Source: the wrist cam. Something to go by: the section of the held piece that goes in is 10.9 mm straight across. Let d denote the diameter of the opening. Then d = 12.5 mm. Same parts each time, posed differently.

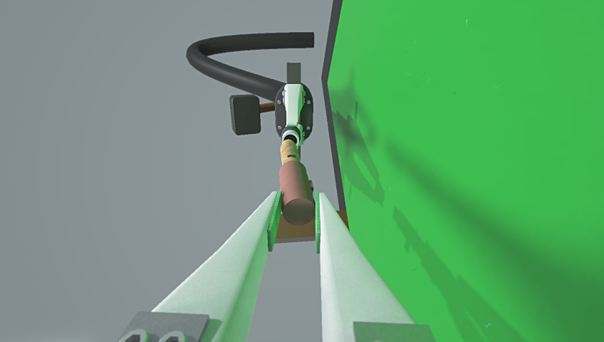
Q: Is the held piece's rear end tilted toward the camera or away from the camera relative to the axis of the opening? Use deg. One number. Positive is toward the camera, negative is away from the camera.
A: -2

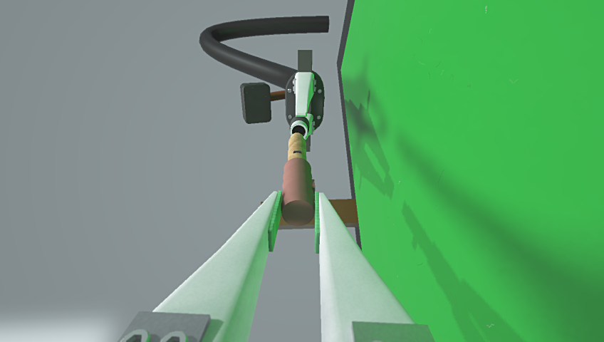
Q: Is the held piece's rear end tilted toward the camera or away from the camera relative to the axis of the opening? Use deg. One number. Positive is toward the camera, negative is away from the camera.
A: -3

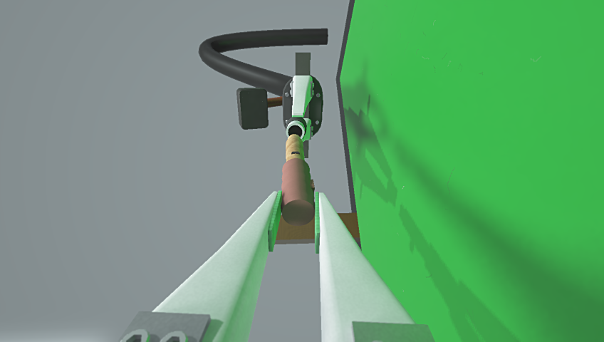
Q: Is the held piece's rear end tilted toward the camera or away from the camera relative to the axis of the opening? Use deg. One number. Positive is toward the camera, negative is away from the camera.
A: -4
